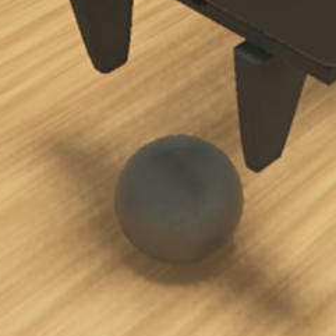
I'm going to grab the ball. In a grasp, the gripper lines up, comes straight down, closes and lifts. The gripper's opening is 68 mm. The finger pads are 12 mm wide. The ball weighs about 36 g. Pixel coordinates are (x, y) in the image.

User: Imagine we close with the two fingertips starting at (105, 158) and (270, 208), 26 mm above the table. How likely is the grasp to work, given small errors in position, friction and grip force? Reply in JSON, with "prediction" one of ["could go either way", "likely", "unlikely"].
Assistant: {"prediction": "likely"}
